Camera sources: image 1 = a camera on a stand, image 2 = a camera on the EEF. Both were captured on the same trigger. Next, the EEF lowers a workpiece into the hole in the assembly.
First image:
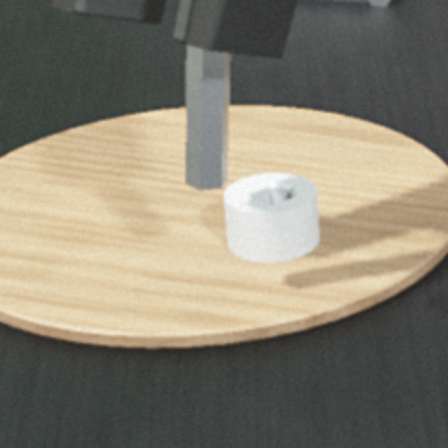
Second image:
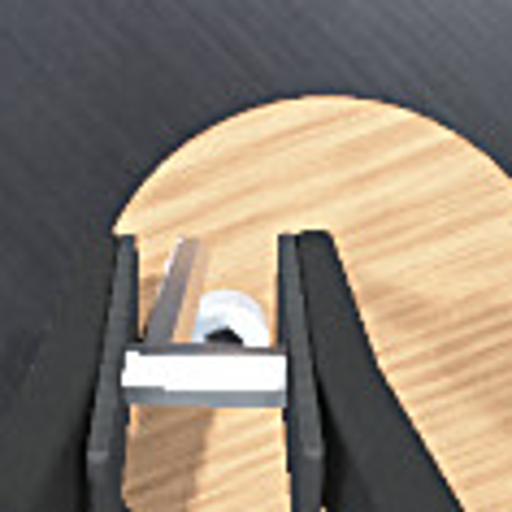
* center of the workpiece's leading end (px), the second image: (191, 252)
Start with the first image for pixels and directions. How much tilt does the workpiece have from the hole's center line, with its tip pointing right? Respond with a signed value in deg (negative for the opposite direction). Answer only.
-4.7
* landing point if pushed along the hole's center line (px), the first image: (211, 243)
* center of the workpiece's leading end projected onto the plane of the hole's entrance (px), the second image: (194, 237)
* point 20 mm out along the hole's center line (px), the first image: (262, 59)
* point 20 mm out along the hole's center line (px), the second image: (222, 409)
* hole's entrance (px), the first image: (271, 193)
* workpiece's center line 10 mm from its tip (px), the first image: (207, 112)
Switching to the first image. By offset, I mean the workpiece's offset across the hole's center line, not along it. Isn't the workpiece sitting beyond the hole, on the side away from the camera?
No
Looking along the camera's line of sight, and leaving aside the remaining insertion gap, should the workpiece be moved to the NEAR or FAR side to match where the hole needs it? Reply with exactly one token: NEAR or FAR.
FAR
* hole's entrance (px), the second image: (224, 351)
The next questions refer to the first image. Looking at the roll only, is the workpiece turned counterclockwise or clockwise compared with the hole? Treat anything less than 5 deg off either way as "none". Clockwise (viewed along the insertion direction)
clockwise
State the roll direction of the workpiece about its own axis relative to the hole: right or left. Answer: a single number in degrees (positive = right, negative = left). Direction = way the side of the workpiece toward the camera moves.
-19.9
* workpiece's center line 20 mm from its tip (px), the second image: (174, 310)
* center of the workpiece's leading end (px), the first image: (206, 184)
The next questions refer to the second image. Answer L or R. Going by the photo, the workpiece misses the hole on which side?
L
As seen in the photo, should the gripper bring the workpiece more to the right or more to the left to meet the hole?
It should bring it more to the right.
